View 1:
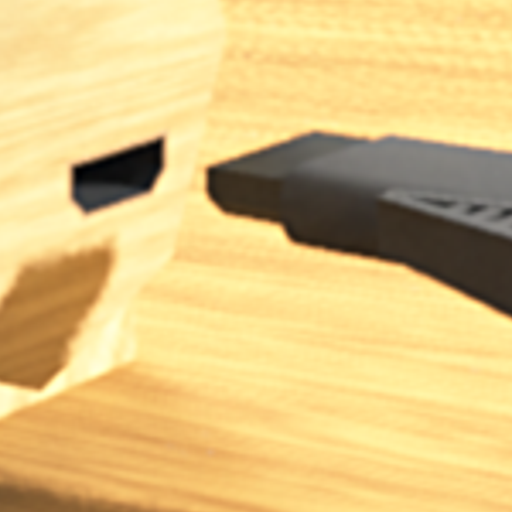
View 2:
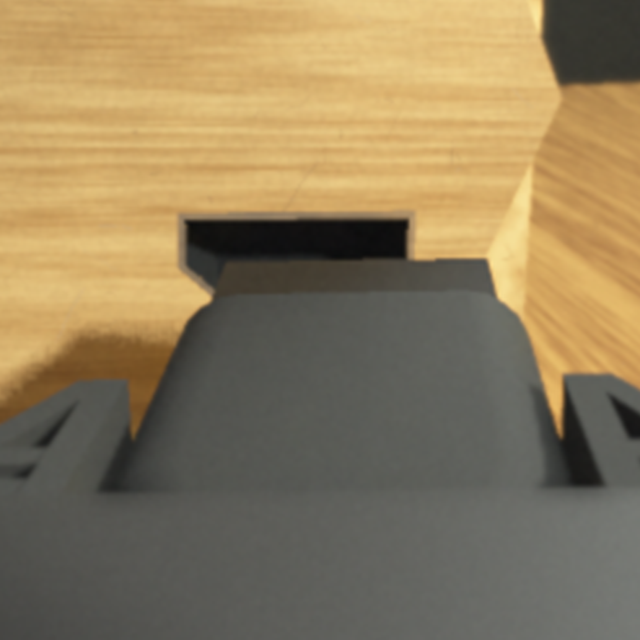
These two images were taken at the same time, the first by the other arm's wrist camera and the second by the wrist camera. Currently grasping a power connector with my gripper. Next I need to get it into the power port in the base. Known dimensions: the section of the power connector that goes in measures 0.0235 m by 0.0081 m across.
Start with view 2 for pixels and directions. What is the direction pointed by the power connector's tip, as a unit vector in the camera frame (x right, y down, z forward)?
[0.03, -0.21, 0.98]
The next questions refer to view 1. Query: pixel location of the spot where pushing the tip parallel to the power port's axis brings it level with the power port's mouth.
(135, 152)
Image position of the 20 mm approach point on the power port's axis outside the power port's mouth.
(232, 197)
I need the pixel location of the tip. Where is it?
(259, 174)
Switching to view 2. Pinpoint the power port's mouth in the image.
(297, 256)
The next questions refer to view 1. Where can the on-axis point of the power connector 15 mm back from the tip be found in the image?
(343, 188)
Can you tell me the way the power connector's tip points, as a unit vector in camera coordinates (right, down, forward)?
[-0.63, -0.18, 0.75]
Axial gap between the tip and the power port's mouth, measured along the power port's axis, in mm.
22.0 mm
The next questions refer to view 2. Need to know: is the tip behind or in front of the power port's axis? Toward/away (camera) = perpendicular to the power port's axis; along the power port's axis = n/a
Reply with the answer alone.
In front
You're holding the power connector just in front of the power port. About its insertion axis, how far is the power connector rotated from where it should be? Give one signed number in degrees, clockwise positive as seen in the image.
-3°
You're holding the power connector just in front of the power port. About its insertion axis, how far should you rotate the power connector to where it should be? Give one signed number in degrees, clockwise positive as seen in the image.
+3°
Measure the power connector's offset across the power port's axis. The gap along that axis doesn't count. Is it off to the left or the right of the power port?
right
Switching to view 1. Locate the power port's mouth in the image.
(119, 176)
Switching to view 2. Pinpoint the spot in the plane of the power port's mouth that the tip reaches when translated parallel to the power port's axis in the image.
(334, 230)
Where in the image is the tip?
(357, 302)
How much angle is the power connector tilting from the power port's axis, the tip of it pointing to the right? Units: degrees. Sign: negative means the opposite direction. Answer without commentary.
7
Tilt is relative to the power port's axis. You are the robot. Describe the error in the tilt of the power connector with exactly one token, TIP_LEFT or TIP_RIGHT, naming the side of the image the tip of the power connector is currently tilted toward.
TIP_RIGHT
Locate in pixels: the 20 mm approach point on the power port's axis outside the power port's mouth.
(312, 324)
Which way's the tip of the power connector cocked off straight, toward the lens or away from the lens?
Away
